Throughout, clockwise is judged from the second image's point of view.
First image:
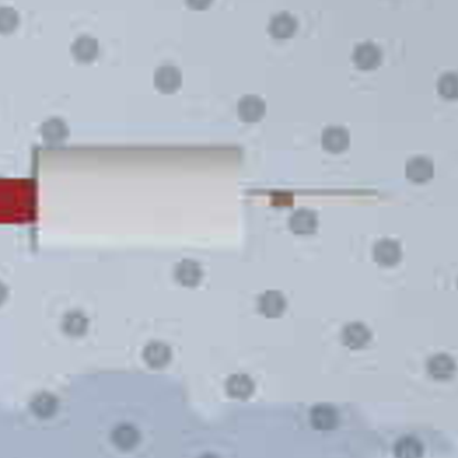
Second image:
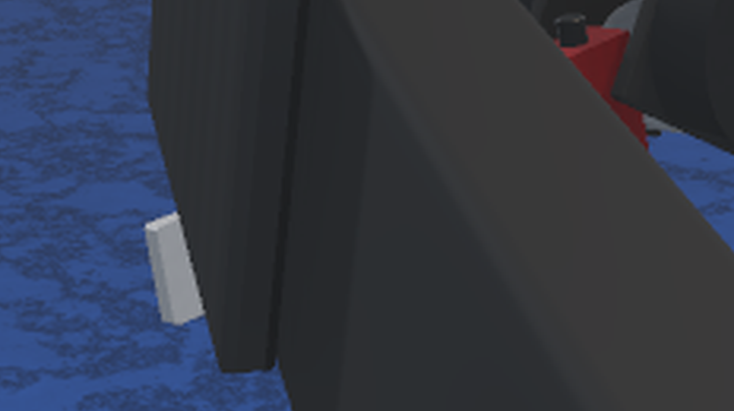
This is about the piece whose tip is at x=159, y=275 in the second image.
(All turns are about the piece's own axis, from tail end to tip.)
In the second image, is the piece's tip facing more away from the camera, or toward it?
Toward

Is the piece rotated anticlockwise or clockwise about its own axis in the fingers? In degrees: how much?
Anticlockwise, 6°
